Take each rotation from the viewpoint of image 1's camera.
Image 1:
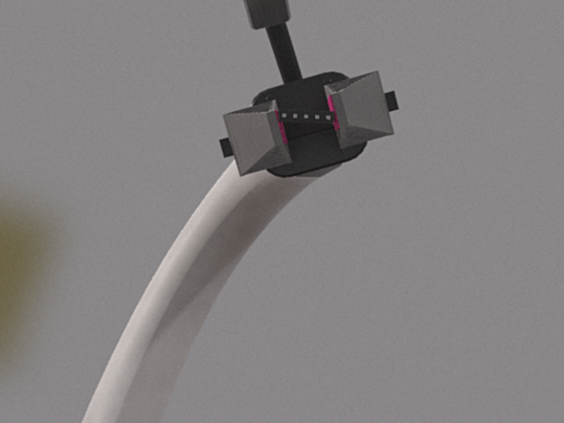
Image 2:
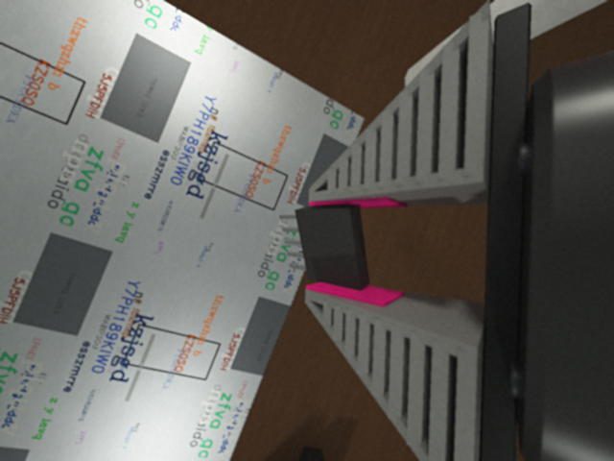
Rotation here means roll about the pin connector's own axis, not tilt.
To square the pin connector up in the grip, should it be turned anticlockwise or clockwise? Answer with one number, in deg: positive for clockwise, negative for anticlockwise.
-18

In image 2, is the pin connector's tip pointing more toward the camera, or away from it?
away

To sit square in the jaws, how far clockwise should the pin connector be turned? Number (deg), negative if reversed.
-18
